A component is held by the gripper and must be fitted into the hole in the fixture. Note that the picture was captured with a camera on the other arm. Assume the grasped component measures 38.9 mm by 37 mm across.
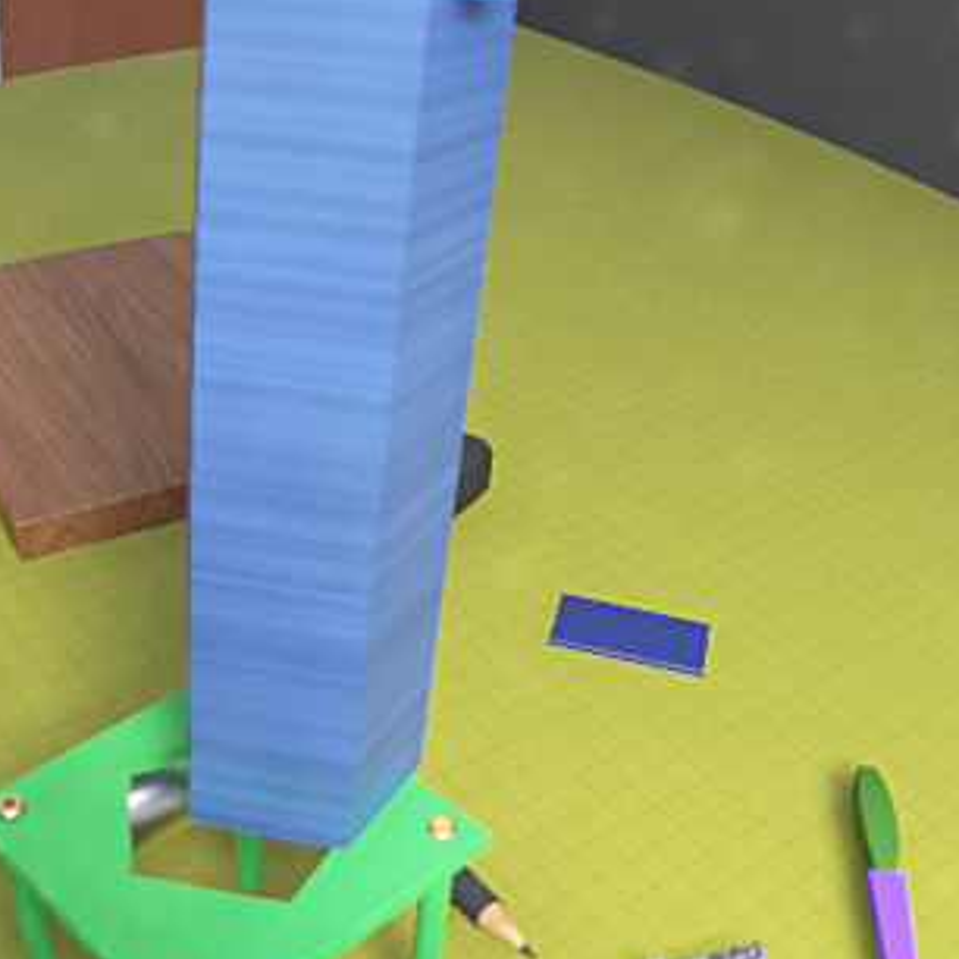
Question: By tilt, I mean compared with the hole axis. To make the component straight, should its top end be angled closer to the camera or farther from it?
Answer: It should be angled closer to the camera.
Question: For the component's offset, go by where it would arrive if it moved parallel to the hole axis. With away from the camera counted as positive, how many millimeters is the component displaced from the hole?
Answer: 7 mm
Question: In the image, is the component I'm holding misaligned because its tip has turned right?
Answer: No
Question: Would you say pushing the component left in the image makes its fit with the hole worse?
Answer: No
